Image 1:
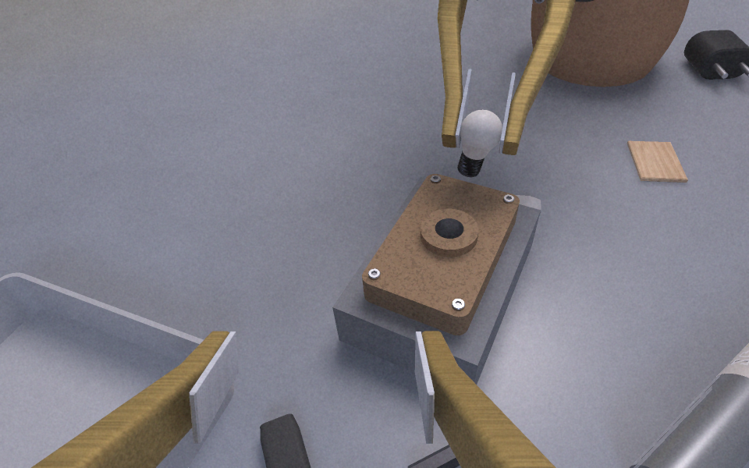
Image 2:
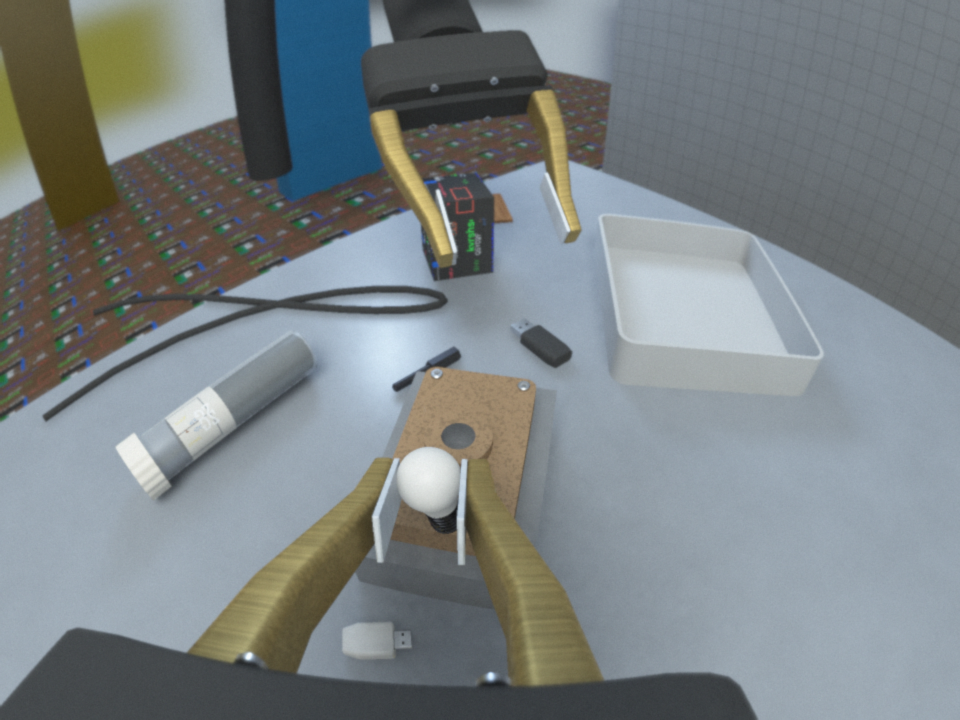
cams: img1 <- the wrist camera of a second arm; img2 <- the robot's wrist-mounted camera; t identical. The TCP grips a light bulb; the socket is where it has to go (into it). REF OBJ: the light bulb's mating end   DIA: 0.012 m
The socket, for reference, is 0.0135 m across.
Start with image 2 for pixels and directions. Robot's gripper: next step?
Swing the light bulb's back end 10.1 degrees to the right, pivoting on its lower end. Move the light bulb 6.0 mm to the right and 39.7 mm further from the camera. Then guide it straight in.
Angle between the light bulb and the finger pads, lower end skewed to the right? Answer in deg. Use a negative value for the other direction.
10.0
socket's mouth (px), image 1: [449, 228]
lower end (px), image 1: [468, 170]
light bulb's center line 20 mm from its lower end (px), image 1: [478, 139]
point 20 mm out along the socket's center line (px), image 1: [451, 196]
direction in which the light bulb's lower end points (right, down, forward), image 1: [-0.11, 0.66, 0.74]
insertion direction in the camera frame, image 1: [0.06, 0.69, 0.72]
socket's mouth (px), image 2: [458, 435]
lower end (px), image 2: [447, 519]
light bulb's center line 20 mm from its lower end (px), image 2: [433, 488]
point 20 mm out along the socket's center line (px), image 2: [456, 401]
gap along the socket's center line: 3.7 mm
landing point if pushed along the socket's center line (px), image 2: [448, 524]
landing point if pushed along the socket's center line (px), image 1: [467, 175]
